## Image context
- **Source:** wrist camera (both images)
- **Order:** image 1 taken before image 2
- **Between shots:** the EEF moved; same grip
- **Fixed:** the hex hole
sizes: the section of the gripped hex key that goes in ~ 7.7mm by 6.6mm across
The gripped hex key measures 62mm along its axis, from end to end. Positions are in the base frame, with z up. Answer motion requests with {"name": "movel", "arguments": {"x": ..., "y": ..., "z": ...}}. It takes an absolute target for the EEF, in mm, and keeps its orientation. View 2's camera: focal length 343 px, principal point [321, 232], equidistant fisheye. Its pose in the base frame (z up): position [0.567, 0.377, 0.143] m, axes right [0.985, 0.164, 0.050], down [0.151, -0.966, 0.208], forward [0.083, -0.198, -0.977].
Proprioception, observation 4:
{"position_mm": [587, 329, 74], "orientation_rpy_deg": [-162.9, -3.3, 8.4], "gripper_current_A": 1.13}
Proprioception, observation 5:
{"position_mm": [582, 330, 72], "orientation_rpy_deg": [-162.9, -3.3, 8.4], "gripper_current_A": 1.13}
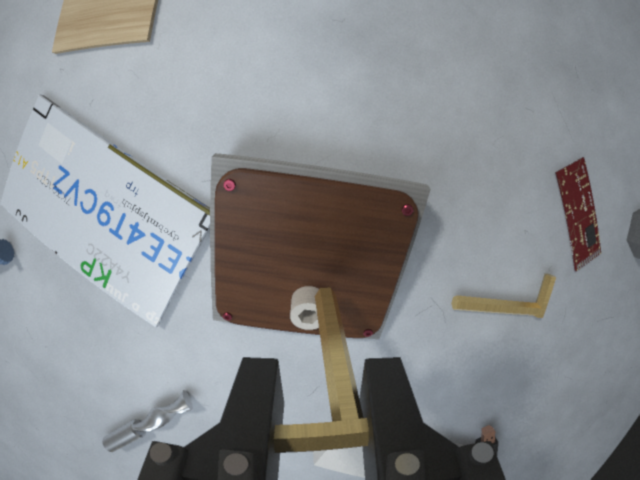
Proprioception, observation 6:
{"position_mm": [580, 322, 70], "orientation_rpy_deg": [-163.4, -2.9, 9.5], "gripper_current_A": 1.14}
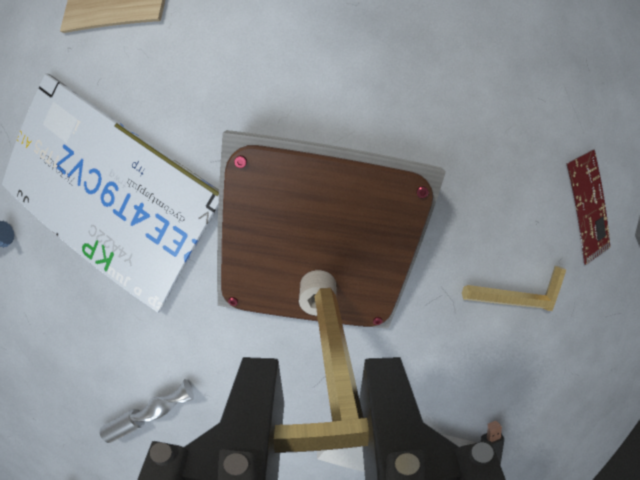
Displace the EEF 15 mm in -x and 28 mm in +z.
{"name": "movel", "arguments": {"x": 565, "y": 322, "z": 98}}
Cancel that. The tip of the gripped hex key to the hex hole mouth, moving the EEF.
{"name": "movel", "arguments": {"x": 578, "y": 318, "z": 67}}
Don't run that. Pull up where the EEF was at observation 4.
[587, 329, 74]
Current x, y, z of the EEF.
[580, 322, 70]
